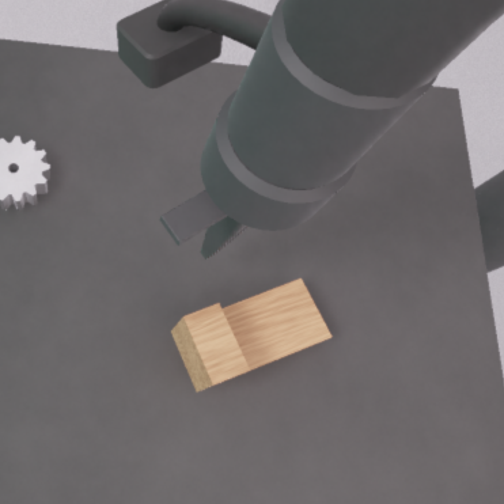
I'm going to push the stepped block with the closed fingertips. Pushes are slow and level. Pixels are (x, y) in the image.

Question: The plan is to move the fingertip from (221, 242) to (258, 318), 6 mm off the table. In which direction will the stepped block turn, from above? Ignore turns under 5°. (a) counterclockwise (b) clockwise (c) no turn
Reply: b

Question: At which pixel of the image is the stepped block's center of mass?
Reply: (237, 338)
